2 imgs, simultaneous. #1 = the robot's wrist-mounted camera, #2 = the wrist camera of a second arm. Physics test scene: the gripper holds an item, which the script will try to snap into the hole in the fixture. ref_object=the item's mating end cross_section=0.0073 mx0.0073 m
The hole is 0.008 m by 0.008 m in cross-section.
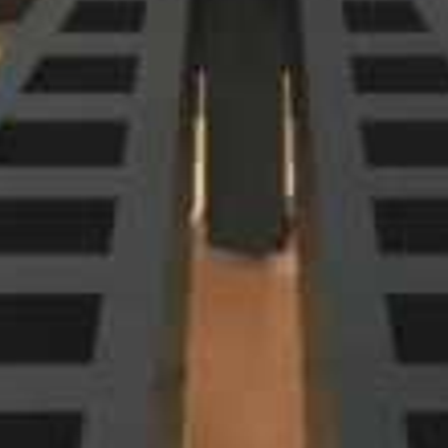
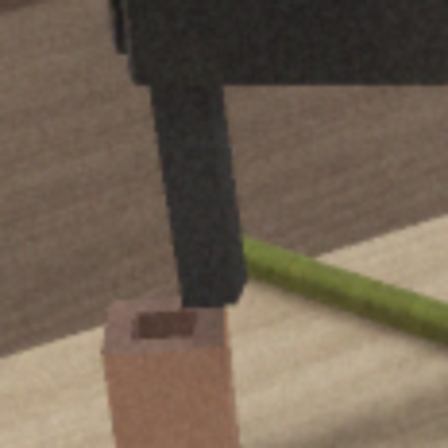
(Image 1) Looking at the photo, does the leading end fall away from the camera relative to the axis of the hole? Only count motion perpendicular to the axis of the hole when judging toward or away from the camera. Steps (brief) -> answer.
Image 1: leading end at (246, 236), hole at (259, 228)
Image 2: leading end at (215, 293), hole at (164, 323)
Let g be the gap along the axis, d the offset away from image 1's camera, and s the offset to the right in image 1
s ≈ -1.6 mm
In image 1 it looks -1.0 mm out along the axis: 0.82 g + 0.58 d = -1.0
In image 2 it looks 7.1 mm across the axis (right is positive): -0.99 d - 0.12 s = 7.1
Solving: g = 3.7 mm, d = -7.0 mm
Answer: No

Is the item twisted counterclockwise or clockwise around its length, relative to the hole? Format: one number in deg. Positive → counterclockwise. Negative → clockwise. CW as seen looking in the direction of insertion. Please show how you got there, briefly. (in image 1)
Across its leading end, its midline runs from (218, 229) to (275, 244)
Matched to the hole, that would run from (216, 233) to (276, 240)
So it's rolled about 11° clockwise
Answer: -11

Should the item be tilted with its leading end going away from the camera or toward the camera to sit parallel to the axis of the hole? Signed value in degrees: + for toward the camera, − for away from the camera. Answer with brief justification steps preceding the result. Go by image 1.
Leading end at (246, 236)
30 mm back along its center line: (244, 4)
If it were straight, that would be at (245, 8)
The difference has a component of 4.1 px away from the camera
At about 4.13 px/mm, that's 4.1 / 4.13 = 1.0 mm
Its upper end leans asin(1.0 / 30) = 2° that way, so its leading end points toward the camera
Answer: -2

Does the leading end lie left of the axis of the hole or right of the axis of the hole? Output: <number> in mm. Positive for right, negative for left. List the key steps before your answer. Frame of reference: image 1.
Leading end at (246, 236), hole at (259, 228)
Gap along the axis ≈ 3.8 mm
Pushed straight in, it lands at (246, 263)
Its miss has a component of 13.1 px left
Scale that way ≈ 8.27 px/mm
Offset = 13.1 / 8.27 = 1.6 mm
Answer: -1.6

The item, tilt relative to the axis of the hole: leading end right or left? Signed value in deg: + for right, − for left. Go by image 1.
0
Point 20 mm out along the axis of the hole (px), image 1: (259, 85)
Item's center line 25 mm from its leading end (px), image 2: (189, 111)
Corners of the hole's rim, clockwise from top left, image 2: (137, 312), (195, 308), (193, 335), (132, 339)
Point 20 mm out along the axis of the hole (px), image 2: (147, 181)
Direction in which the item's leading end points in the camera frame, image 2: [0.11, 0.83, 0.54]
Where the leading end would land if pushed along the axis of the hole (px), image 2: (218, 319)
